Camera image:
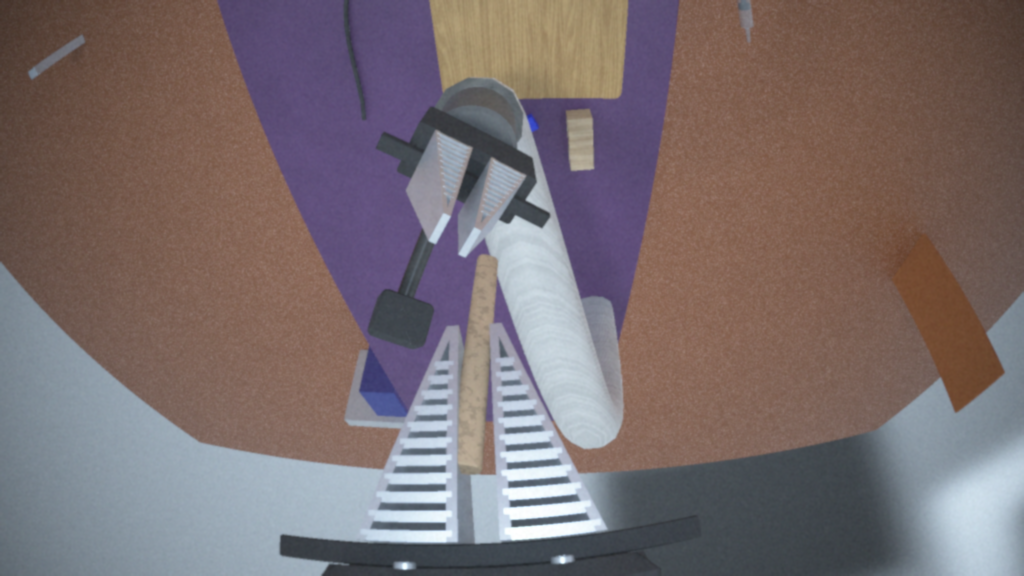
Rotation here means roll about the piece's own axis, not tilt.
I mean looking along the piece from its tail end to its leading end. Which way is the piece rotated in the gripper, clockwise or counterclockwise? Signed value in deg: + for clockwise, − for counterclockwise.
17
